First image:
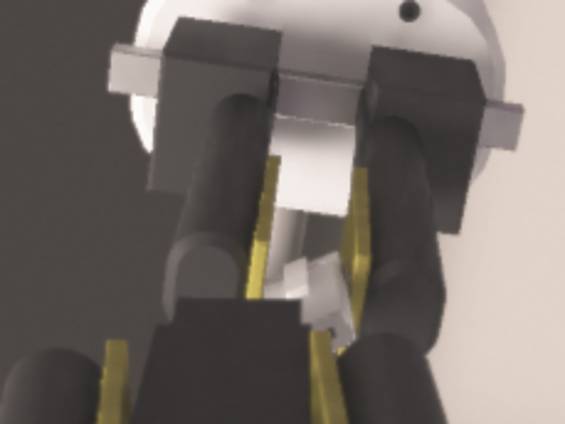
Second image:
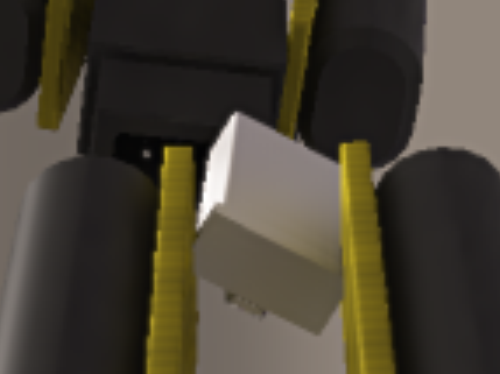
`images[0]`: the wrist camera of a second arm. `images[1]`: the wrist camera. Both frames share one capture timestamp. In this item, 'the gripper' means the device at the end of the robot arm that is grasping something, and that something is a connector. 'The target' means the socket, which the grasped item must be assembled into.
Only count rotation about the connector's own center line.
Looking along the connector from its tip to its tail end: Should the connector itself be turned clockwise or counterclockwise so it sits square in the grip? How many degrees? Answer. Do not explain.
30.4° clockwise
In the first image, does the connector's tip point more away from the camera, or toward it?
Toward
